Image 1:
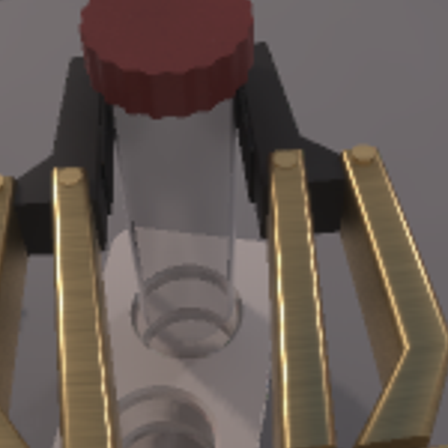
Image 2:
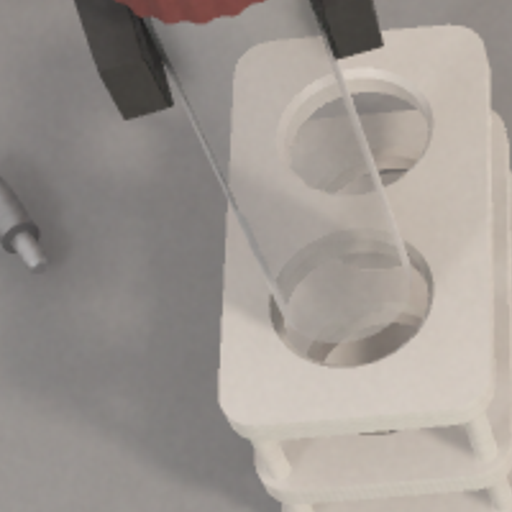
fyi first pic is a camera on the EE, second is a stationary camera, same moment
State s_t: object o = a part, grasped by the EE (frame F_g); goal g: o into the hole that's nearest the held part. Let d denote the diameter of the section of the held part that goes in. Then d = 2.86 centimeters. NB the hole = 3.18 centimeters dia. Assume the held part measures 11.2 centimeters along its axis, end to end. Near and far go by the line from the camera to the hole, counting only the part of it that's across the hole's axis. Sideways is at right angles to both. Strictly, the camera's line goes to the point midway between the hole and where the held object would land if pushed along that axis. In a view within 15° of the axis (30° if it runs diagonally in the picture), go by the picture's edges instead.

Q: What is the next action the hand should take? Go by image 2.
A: It's lined up and straight, so guide it straight in.
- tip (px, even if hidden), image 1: (187, 302)
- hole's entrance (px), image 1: (186, 311)
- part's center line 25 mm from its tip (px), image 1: (184, 257)
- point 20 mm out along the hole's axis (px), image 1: (184, 276)
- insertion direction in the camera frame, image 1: [0.08, 0.72, 0.69]
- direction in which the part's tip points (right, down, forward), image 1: [0.07, 0.72, 0.69]
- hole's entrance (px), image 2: (351, 297)
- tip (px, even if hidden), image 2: (345, 287)
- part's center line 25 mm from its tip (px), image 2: (315, 214)
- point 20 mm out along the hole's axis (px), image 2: (328, 240)
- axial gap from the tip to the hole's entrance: 4.2 mm
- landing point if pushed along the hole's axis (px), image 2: (350, 299)
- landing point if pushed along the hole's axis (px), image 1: (187, 309)
